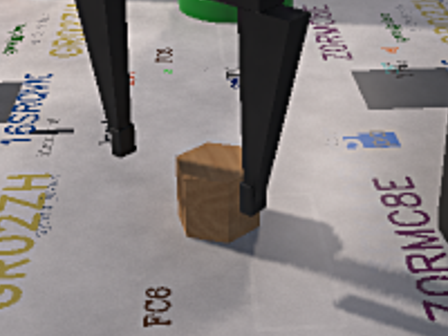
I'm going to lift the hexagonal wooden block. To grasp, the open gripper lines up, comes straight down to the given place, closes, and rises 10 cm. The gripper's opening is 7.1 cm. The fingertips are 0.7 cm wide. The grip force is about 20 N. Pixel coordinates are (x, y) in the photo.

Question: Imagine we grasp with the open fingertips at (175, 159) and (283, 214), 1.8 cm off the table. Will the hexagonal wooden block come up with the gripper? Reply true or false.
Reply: true
